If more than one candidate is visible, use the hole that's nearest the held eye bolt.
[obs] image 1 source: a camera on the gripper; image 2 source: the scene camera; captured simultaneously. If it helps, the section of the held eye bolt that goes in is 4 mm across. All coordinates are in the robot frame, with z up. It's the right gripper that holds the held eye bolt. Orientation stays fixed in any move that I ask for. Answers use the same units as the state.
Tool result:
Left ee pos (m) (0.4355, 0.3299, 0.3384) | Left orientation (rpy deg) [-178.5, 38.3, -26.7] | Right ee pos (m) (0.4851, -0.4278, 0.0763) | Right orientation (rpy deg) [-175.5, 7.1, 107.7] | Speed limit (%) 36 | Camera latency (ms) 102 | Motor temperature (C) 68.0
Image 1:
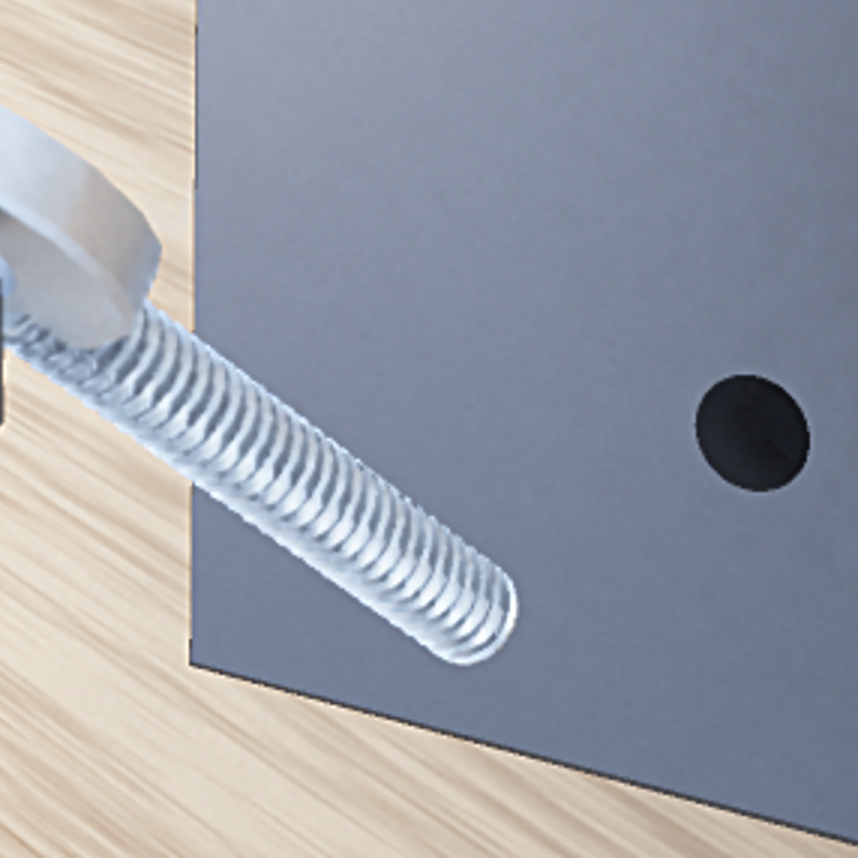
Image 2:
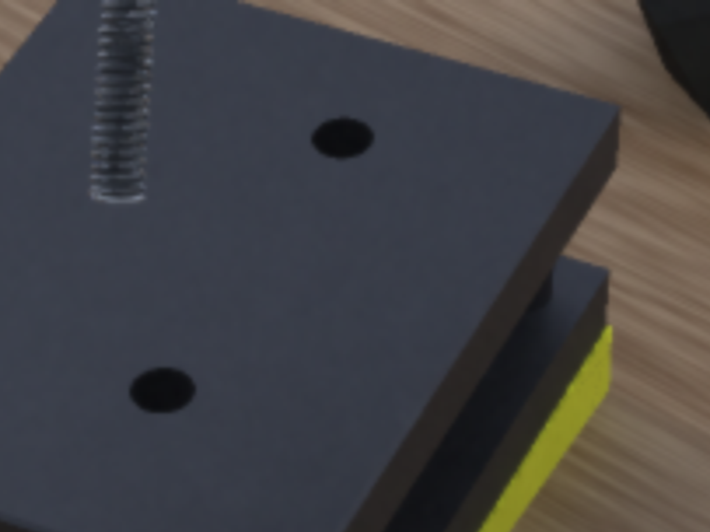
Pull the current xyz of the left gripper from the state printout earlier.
(0.4355, 0.3299, 0.3384)
